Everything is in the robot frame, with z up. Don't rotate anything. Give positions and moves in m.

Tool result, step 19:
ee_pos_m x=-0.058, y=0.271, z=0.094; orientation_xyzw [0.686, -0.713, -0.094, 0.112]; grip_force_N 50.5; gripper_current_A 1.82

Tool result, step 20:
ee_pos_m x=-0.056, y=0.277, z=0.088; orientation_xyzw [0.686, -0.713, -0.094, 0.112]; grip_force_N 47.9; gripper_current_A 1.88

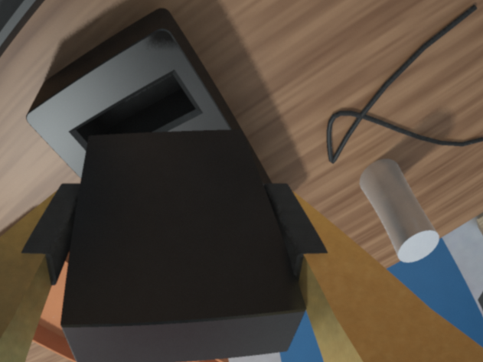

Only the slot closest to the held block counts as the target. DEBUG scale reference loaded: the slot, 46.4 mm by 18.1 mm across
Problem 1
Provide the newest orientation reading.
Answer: [0.686, -0.713, -0.094, 0.112]

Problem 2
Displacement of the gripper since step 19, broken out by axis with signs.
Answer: x=0.002, y=0.006, z=-0.006

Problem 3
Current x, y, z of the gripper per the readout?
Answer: x=-0.056, y=0.277, z=0.088

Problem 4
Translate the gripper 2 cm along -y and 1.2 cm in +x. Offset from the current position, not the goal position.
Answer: x=0.012, y=-0.020, z=0.000

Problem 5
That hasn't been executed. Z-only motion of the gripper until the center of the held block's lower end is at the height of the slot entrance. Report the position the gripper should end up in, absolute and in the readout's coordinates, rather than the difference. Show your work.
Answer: Now at x=-0.056, y=0.277, z=0.088
Move by x=0.000, y=0.000, z=-0.039
x: -0.056 + 0.000 = -0.056
y: 0.277 + 0.000 = 0.277
z: 0.088 - 0.039 = 0.049
Final answer: x=-0.056, y=0.277, z=0.049
